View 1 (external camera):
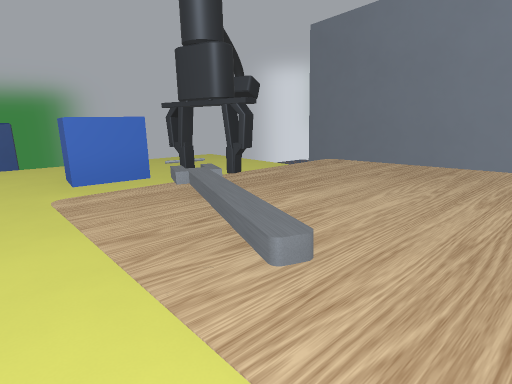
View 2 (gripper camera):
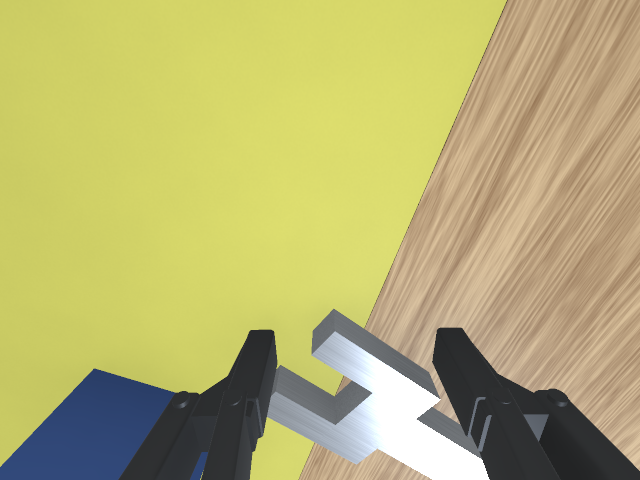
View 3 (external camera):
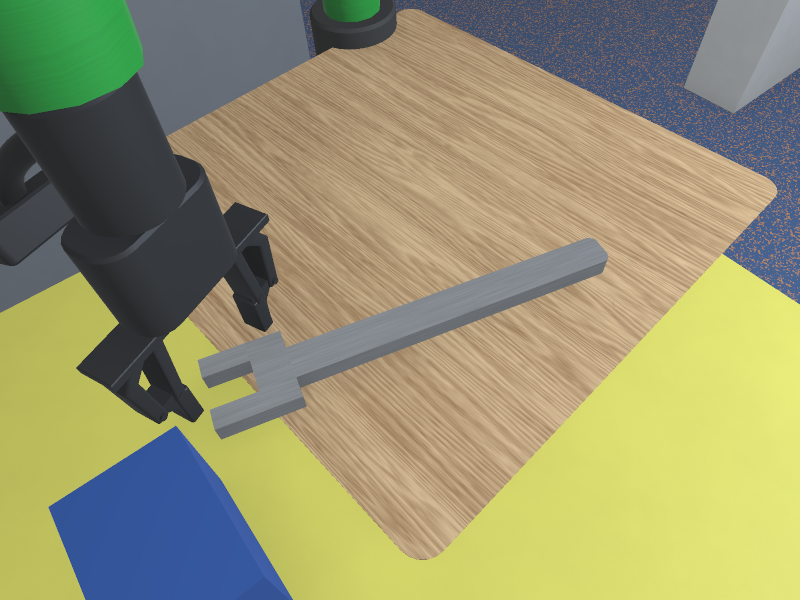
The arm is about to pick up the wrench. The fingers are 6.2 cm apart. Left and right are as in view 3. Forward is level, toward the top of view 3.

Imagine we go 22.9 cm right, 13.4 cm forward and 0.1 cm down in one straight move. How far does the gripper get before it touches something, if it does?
About 1.2 cm
